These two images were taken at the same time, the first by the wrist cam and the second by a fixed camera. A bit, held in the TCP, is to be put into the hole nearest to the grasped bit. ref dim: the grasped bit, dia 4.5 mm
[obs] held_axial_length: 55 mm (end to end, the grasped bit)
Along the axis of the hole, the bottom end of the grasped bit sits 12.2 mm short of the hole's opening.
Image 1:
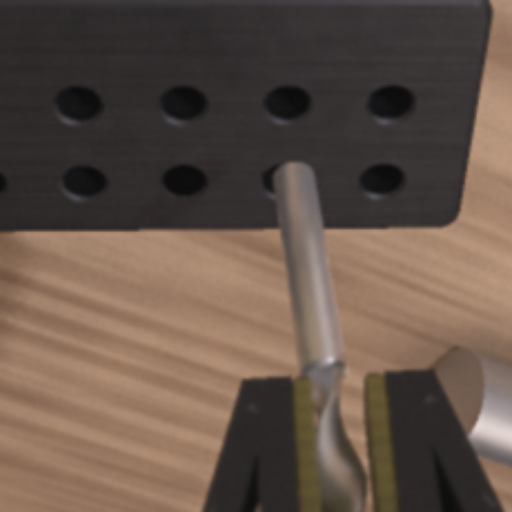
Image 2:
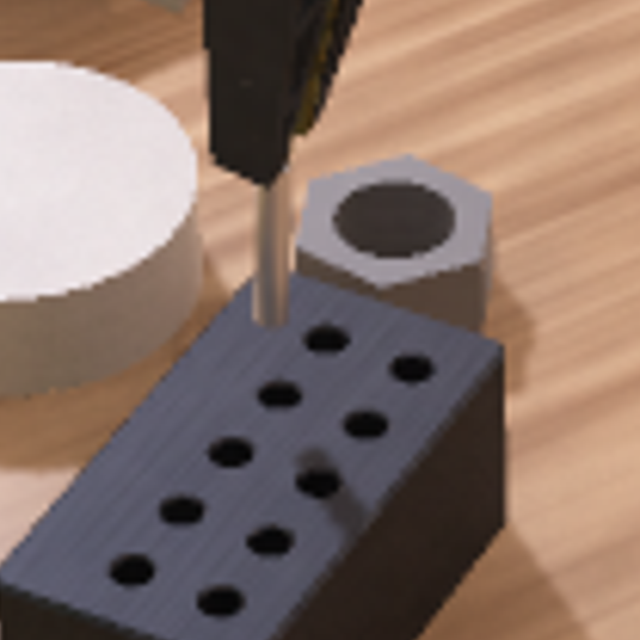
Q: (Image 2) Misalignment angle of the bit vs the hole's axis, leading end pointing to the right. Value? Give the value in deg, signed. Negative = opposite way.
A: -3
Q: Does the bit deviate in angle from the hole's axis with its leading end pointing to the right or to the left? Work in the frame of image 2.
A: Left
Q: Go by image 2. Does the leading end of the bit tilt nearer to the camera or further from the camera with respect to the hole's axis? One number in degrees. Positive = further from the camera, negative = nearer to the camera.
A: -1
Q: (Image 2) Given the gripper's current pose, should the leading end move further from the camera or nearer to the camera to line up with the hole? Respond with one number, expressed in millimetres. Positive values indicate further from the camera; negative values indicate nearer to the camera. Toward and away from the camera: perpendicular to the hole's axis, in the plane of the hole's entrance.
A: -0.1
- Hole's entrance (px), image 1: (287, 105)
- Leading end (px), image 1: (293, 174)
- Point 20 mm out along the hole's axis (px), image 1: (300, 232)
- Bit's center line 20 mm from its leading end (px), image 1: (317, 331)
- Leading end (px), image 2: (271, 320)
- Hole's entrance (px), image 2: (279, 394)
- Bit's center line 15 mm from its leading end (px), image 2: (272, 225)
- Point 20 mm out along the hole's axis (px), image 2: (273, 272)
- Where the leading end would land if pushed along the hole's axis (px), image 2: (274, 394)
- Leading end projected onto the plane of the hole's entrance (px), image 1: (285, 101)
